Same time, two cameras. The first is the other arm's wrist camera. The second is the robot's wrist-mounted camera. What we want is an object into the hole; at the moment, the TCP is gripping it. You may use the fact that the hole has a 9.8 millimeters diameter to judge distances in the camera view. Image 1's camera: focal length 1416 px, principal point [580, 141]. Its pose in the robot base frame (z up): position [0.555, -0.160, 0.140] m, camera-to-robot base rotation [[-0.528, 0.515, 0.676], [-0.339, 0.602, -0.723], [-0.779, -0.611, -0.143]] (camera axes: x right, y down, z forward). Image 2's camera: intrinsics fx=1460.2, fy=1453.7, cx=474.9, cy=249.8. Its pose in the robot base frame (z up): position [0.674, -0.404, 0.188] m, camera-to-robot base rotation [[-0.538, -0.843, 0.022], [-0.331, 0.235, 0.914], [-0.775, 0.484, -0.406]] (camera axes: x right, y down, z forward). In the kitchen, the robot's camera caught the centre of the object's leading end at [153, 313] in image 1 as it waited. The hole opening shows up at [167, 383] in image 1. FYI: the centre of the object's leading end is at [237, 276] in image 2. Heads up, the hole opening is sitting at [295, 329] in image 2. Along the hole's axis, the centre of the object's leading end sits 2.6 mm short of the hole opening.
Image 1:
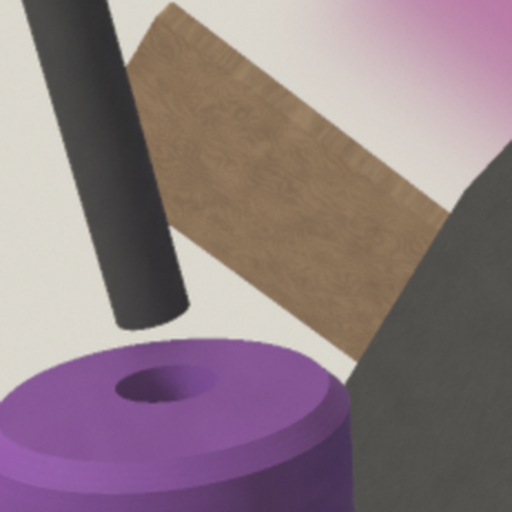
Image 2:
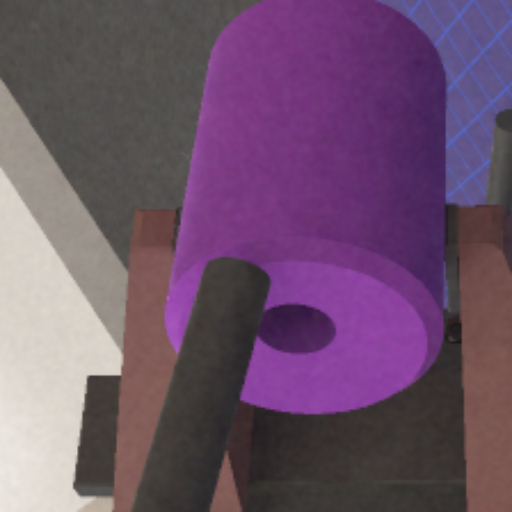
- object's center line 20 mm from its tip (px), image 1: [103, 137]
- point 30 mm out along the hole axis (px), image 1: [147, 79]
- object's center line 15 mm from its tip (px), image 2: [204, 390]
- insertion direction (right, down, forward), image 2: [-0.01, -0.75, 0.67]
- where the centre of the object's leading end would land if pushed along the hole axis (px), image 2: [239, 259]
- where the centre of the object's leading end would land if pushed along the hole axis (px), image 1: [154, 336]

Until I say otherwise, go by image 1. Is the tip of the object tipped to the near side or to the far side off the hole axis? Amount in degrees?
far side, 4.4°

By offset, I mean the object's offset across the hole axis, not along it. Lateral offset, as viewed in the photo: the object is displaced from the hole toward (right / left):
Left

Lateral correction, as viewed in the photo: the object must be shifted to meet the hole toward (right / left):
Right

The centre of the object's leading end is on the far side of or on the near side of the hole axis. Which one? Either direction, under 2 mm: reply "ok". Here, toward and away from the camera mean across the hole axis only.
far side

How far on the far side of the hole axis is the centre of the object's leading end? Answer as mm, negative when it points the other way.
14
